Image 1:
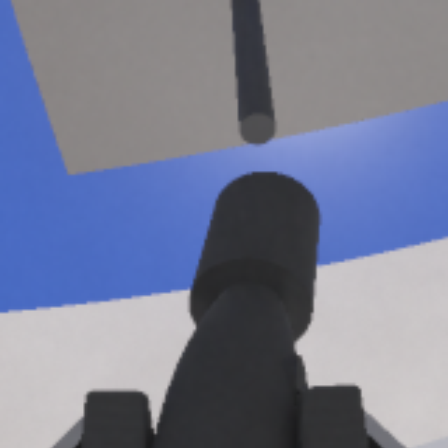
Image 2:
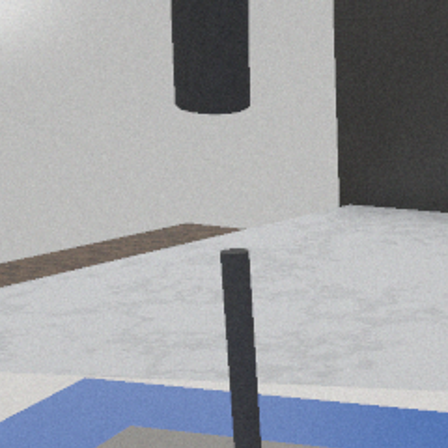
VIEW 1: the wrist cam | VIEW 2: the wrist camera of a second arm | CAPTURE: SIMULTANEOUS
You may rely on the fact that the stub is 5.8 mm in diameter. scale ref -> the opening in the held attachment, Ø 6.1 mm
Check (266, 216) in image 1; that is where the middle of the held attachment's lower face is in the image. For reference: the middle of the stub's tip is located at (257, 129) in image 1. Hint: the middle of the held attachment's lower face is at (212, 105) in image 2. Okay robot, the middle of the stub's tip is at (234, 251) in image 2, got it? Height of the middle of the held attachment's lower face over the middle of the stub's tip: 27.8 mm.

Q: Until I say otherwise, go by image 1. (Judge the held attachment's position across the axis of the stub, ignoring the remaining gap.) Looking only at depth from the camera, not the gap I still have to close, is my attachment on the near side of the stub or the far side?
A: It's on the near side.
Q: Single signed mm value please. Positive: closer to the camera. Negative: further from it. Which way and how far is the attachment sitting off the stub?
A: 3.8
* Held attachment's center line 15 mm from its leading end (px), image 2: (210, 19)
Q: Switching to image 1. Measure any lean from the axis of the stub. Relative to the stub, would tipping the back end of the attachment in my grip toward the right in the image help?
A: Yes
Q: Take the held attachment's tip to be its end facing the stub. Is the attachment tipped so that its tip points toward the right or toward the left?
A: Its tip points toward the right.
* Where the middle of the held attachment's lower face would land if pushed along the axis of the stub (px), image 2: (223, 254)
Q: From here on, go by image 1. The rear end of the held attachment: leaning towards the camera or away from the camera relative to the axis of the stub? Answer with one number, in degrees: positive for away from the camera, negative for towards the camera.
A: -6.7
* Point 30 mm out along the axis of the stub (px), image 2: (223, 91)
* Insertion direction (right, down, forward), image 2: [0.03, 0.93, 0.37]
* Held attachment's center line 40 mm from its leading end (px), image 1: (228, 426)
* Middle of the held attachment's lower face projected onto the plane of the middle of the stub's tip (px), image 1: (256, 108)
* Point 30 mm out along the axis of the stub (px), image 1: (269, 249)
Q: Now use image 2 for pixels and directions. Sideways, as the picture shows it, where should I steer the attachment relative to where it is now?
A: Further right
